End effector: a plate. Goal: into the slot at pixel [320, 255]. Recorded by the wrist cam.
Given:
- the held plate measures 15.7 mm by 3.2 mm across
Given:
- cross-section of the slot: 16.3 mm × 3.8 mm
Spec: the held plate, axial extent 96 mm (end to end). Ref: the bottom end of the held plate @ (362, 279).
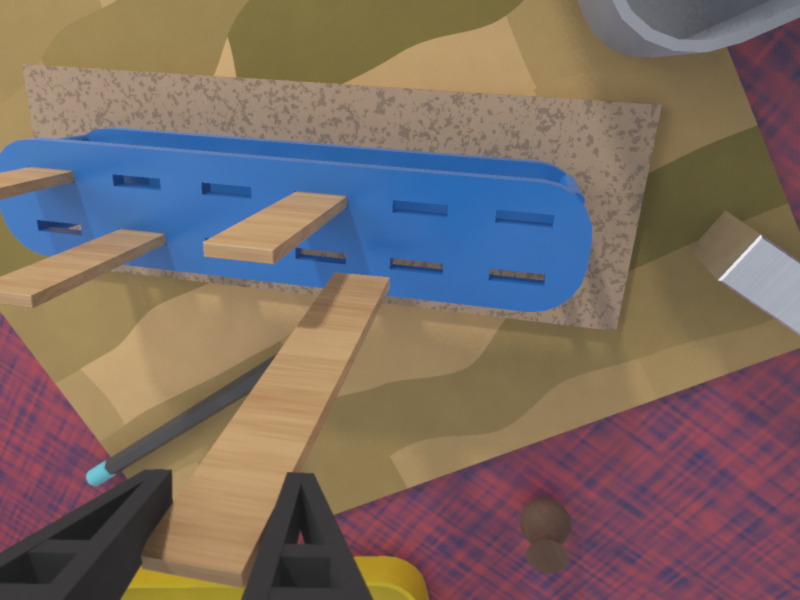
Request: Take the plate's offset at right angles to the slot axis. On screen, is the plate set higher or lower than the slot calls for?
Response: lower

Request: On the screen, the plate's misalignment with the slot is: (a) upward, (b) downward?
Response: (b) downward

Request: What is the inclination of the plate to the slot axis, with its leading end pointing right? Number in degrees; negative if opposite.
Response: 1

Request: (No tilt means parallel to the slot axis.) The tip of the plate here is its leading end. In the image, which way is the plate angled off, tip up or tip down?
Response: Tip up

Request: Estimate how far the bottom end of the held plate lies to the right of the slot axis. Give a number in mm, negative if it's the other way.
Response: 17.6

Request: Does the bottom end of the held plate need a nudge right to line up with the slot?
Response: No
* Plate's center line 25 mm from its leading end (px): (336, 323)
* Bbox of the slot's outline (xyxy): [295, 247, 345, 264]
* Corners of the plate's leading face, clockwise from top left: (334, 272), (389, 277), (389, 287), (335, 282)
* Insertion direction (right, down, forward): [0.18, -0.35, 0.92]
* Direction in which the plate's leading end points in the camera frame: [0.20, -0.46, 0.87]
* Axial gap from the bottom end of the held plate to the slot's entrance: 17.5 mm
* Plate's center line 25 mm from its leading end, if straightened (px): (337, 313)
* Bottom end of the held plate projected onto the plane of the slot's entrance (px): (376, 261)
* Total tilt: 7°
